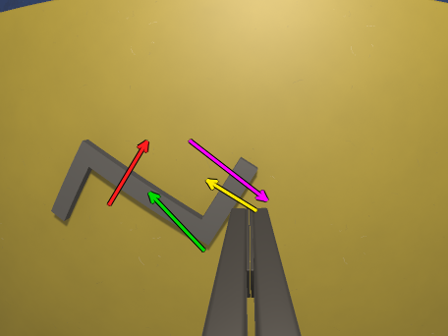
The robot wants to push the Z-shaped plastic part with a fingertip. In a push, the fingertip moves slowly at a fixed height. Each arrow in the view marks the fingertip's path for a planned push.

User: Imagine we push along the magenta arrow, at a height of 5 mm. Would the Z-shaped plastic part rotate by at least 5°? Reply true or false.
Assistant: true
